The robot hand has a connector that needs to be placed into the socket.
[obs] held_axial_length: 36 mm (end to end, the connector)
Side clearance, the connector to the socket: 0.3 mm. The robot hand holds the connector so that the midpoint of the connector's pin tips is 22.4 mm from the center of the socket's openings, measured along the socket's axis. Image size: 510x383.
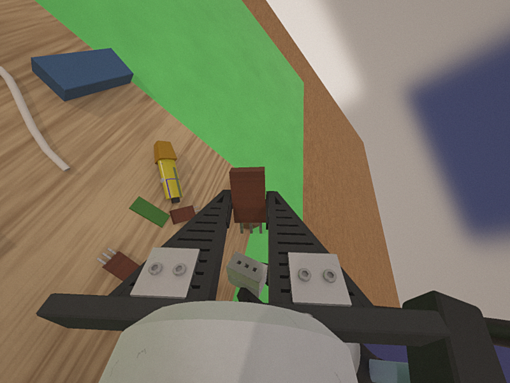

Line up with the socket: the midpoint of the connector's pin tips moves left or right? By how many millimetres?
3.2 mm left

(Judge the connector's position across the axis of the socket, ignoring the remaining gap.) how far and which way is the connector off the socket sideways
3.2 mm right

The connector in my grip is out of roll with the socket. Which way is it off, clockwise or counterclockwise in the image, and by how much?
Counterclockwise, by 24°.

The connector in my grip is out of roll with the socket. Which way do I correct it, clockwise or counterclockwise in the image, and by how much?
Clockwise, by 24°.
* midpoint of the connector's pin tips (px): [251, 232]

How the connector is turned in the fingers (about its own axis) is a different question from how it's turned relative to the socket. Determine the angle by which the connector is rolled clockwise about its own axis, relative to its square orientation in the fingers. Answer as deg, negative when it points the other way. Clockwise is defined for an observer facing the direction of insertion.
0

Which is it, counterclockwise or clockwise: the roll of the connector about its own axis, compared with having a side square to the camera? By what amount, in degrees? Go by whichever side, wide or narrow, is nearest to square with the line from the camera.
6 degrees clockwise
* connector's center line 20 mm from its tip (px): [249, 199]

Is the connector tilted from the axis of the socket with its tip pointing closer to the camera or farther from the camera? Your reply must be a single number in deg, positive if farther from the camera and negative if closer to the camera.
-18

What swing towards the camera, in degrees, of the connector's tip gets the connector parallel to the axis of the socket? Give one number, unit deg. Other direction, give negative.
-18

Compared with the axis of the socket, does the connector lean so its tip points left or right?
right

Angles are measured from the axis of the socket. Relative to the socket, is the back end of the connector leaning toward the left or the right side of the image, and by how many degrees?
Toward the left side, 2 degrees

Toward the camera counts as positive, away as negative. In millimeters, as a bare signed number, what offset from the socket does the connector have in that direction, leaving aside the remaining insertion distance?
-7.3

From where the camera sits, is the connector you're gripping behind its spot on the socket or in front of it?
Behind
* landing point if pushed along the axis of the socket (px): [251, 254]
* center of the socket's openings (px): [246, 265]
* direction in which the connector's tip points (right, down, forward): [0.05, 0.91, 0.41]
